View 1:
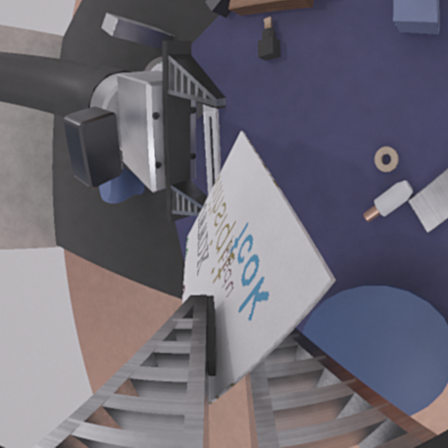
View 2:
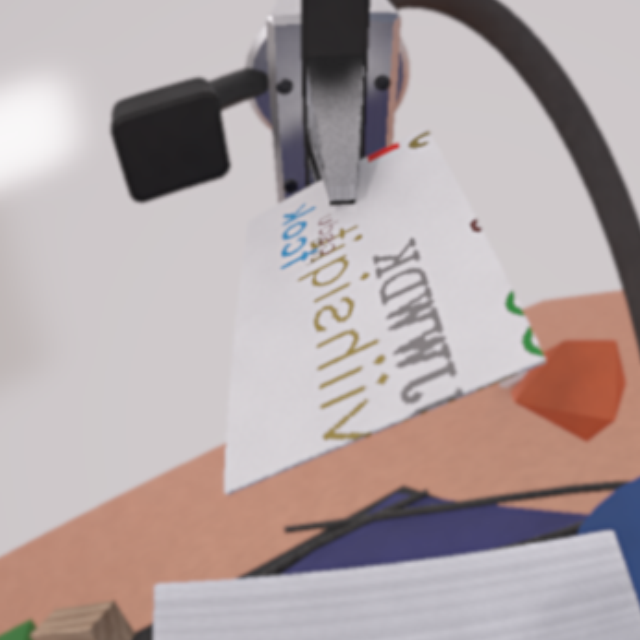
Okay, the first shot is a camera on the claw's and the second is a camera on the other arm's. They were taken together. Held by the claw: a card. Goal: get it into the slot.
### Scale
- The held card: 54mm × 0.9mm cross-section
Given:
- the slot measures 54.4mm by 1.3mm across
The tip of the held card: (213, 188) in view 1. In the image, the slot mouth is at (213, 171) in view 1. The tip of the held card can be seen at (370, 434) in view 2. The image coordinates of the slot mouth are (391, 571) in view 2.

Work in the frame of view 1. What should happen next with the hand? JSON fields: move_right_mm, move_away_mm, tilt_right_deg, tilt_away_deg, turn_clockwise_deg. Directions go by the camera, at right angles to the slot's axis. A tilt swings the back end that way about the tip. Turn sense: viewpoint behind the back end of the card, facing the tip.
{"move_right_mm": 0.1, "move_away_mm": 0.1, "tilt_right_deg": -2, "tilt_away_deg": 0, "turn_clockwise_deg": -28}

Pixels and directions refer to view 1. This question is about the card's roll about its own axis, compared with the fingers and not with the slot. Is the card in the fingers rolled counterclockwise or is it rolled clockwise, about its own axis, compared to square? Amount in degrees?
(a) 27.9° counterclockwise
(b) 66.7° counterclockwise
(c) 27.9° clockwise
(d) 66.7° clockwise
c
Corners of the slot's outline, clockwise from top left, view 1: (209, 118), (211, 118), (216, 218), (214, 218)
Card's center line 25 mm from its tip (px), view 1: (216, 217)
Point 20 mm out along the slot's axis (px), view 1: (213, 187)
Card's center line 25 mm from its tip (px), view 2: (353, 321)
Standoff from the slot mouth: 21 mm
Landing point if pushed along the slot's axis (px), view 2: (391, 571)
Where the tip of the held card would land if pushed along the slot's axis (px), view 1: (213, 171)
